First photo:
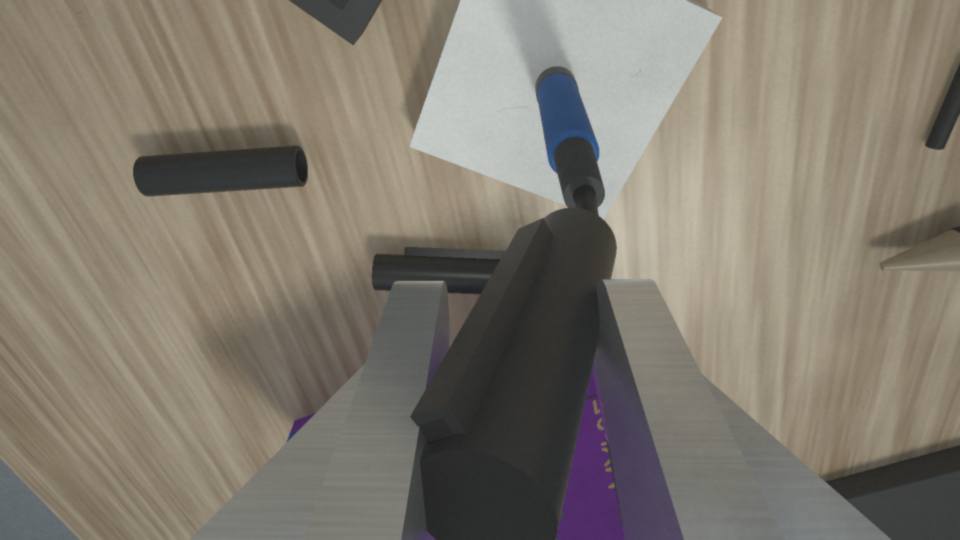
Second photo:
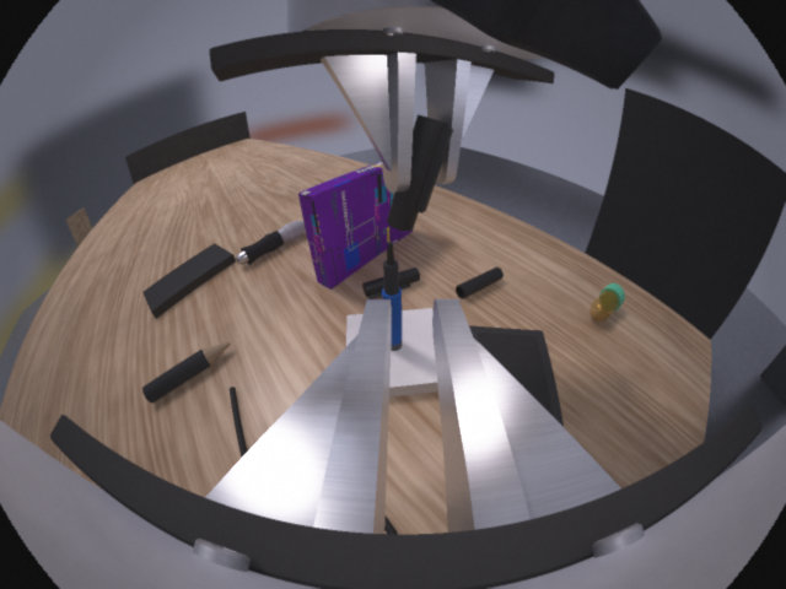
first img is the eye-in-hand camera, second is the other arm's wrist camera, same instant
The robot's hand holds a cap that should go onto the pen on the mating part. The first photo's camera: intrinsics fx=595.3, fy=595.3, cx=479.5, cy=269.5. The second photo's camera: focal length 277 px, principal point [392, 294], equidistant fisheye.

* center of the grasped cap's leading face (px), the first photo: [574, 245]
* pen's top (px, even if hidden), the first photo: [592, 227]
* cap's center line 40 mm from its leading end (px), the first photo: [488, 484]
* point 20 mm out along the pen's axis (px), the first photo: [616, 317]
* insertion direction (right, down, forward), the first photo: [0.02, -0.56, 0.83]
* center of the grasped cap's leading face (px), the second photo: [400, 224]
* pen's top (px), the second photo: [390, 242]
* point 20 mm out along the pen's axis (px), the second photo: [388, 196]
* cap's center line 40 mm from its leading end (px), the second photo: [430, 124]
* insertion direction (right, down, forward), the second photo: [0.03, 0.76, 0.66]
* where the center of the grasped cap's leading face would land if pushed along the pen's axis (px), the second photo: [400, 242]
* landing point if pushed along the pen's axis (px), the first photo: [568, 214]
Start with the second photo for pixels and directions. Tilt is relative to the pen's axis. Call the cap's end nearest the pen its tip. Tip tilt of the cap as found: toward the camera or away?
As found, the tip is tilted 2° toward the camera.
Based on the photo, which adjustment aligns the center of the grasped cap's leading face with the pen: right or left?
left
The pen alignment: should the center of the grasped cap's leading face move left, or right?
left
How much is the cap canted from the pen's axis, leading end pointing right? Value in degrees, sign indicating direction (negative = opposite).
-16
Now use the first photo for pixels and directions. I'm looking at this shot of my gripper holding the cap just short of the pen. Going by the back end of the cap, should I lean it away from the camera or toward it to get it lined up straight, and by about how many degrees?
Away from the camera, 10°
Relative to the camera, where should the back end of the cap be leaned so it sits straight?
Away from the camera
